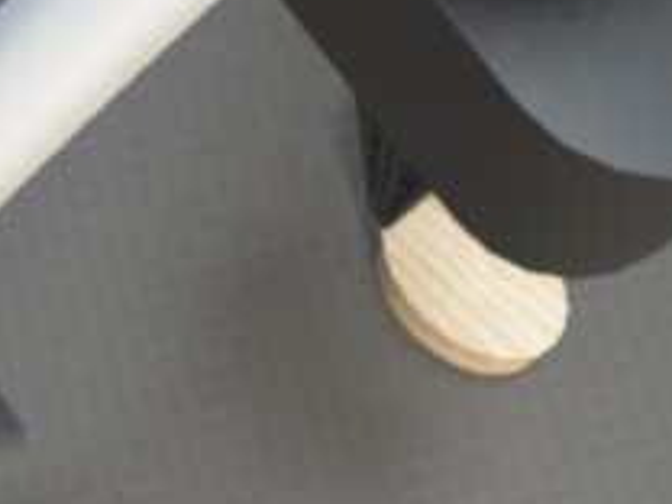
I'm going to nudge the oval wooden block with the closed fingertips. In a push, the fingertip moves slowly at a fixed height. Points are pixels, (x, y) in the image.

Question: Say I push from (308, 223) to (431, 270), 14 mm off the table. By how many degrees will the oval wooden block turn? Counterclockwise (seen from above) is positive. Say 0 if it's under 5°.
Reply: 0

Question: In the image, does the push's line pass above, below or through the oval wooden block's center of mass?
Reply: Through it

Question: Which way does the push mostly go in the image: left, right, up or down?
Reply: right
